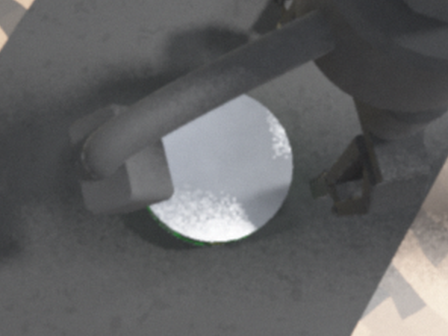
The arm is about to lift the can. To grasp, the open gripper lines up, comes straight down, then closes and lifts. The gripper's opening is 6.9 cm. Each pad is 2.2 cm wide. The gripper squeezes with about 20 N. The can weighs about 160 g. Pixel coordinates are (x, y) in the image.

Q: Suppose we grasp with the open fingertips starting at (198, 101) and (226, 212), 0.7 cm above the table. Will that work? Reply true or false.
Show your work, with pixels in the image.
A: Way in: a finger hits the can at (250, 201).
Answer: false
